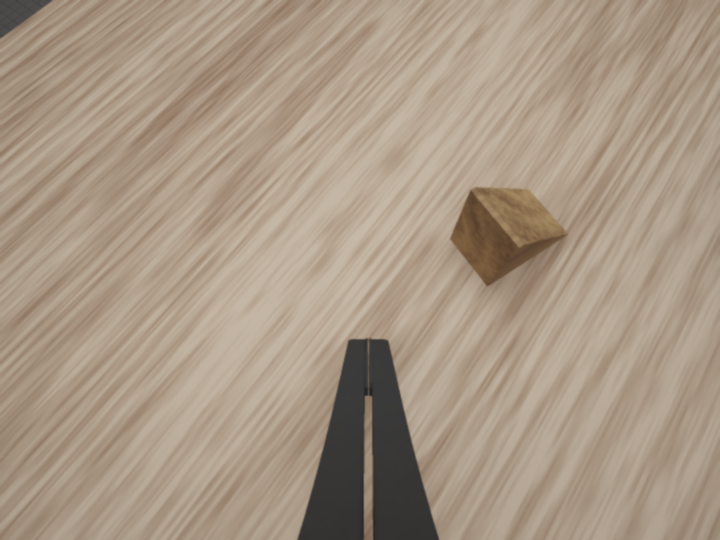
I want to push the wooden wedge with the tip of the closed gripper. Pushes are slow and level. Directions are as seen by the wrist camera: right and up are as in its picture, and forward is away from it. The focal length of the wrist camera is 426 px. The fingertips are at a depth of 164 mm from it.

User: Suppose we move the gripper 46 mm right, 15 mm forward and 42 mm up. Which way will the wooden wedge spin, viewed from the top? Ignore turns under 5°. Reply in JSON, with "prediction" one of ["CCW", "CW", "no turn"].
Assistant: {"prediction": "CW"}
